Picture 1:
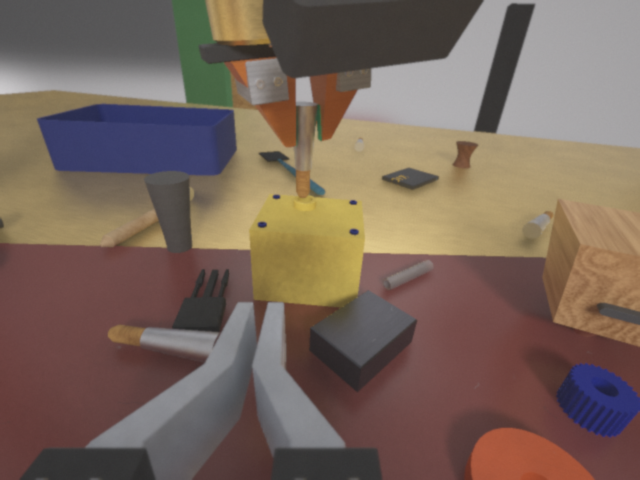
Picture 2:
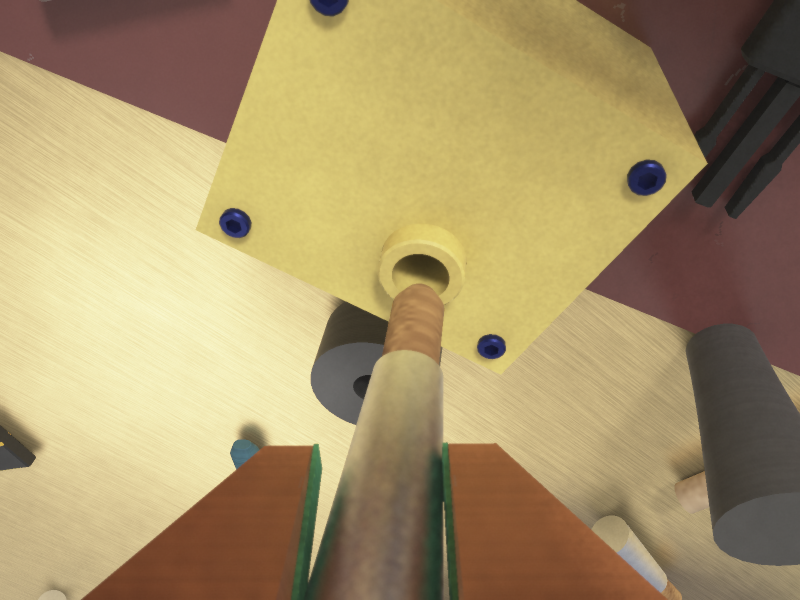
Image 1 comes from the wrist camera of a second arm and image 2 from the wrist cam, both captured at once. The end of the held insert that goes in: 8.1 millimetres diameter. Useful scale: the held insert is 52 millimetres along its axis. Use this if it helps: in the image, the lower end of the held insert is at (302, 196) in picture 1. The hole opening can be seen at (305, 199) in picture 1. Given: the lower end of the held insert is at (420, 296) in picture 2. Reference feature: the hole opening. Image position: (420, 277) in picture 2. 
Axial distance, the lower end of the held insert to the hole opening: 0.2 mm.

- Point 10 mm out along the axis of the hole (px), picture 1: (305, 182)
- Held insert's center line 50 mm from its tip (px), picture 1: (304, 107)
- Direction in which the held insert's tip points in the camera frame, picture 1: [-0.04, 0.86, 0.51]
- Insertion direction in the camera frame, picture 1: [-0.05, 0.87, 0.49]
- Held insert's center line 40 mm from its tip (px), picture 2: (385, 525)
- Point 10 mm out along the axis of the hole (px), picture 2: (412, 320)
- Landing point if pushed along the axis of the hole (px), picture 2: (420, 295)
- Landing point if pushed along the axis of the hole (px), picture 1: (302, 196)

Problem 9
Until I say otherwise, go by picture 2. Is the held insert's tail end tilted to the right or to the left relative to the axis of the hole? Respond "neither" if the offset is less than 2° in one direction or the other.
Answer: neither

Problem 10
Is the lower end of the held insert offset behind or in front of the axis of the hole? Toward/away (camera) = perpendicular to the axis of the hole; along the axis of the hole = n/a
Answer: Behind

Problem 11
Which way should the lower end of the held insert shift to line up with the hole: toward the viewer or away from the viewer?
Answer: Toward

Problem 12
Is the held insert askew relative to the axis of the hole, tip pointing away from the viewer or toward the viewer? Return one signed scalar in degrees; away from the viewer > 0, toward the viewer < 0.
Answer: 1

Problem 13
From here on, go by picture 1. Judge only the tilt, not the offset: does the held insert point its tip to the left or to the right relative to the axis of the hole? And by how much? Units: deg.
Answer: Right, 1°

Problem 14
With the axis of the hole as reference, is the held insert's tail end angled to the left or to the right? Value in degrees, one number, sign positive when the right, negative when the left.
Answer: -1

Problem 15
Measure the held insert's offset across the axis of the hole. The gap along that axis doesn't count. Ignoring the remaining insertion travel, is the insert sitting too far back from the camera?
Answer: Yes.

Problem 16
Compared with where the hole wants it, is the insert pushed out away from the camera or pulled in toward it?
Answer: Pushed out
